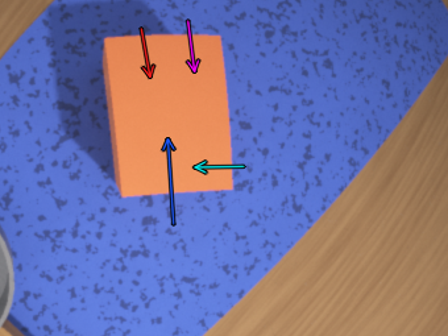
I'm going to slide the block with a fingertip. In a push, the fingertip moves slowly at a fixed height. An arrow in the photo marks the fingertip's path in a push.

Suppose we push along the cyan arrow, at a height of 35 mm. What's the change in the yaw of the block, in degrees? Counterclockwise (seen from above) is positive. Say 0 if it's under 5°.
-20
